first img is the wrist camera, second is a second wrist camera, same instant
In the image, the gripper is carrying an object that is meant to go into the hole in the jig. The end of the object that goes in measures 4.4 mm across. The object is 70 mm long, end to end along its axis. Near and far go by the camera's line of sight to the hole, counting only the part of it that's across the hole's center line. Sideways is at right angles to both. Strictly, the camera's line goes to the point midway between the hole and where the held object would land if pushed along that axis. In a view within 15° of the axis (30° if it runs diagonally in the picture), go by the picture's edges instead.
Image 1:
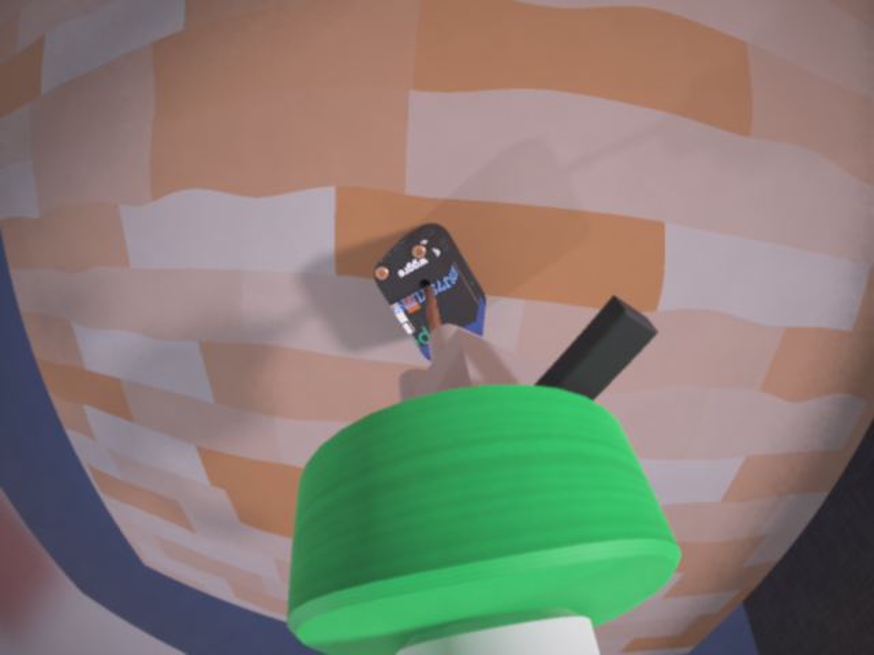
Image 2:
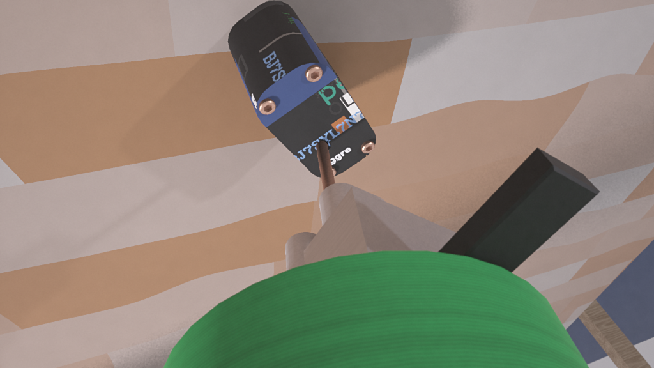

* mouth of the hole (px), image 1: x=424, y=284
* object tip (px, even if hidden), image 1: x=428, y=289
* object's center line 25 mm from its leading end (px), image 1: x=434, y=323
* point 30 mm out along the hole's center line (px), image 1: x=410, y=312
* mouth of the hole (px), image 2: x=325, y=146
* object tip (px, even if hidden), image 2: x=321, y=145
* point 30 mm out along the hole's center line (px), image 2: x=354, y=202
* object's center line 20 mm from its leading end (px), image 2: x=327, y=175
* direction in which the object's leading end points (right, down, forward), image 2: [-0.11, -0.59, 0.80]
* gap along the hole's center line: 0.7 mm
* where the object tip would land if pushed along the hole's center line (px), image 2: x=321, y=144
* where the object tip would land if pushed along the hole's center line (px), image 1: x=428, y=288
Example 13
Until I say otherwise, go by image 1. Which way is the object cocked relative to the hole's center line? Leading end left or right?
left
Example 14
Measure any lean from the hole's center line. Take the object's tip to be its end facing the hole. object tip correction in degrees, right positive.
18
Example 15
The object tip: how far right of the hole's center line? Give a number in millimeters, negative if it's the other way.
2.3
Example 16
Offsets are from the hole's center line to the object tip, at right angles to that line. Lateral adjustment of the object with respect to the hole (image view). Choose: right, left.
Left
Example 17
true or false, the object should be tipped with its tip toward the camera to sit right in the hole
false
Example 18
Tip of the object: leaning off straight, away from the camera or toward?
Toward
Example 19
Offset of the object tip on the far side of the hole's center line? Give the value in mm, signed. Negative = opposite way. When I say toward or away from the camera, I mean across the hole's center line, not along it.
0.8
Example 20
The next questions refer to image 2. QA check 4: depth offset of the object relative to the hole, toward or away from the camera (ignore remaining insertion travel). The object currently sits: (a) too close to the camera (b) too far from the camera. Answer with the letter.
a
